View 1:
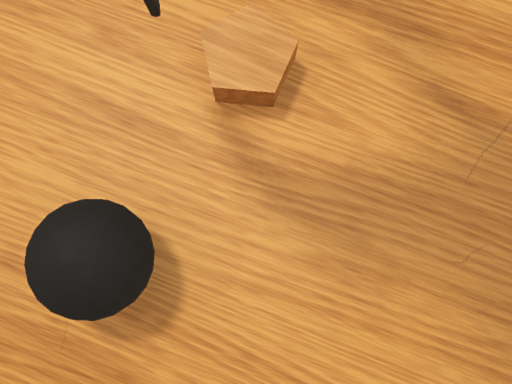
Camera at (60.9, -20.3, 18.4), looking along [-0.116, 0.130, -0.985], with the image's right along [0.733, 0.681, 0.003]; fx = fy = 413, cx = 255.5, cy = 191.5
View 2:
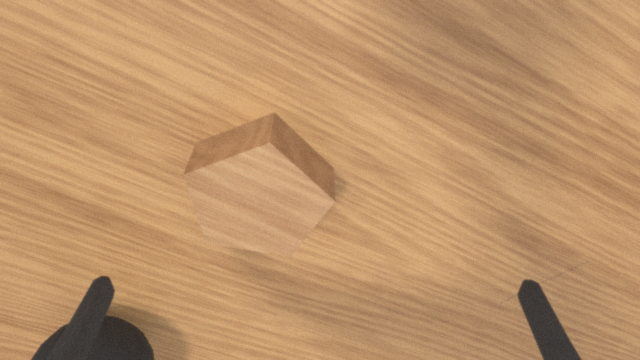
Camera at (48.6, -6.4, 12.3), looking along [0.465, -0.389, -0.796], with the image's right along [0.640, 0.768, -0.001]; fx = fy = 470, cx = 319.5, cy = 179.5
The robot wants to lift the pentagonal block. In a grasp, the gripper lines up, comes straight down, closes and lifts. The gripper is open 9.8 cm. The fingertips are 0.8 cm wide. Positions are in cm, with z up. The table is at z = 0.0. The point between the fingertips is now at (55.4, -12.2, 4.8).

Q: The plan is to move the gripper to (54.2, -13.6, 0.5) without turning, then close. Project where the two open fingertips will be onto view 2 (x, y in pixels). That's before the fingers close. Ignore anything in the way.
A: (102, 175) and (414, 177)

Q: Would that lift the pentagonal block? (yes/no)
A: yes
